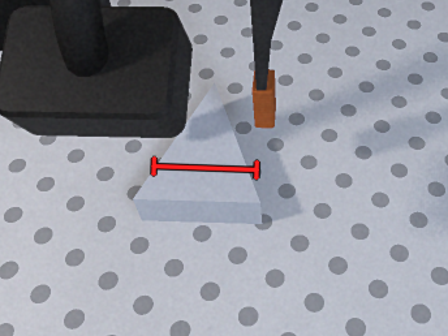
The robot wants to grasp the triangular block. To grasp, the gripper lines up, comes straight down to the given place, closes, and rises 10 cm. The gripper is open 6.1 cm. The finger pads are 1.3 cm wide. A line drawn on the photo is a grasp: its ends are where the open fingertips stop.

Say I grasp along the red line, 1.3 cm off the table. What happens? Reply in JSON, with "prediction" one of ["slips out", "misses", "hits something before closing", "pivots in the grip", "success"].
{"prediction": "success"}
